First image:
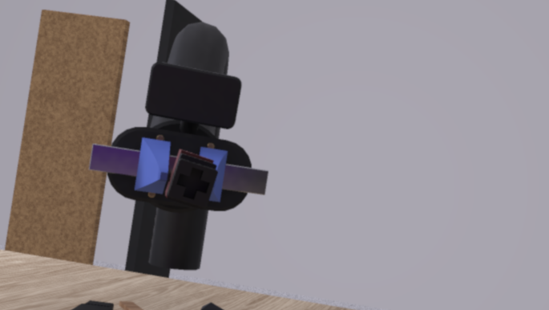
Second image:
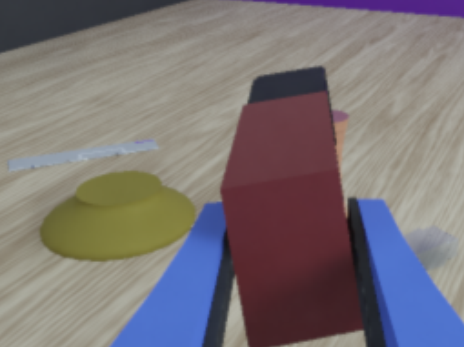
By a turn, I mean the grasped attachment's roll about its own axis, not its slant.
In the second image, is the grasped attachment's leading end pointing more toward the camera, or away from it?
away

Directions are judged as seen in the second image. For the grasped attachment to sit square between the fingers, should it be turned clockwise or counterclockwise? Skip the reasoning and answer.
clockwise
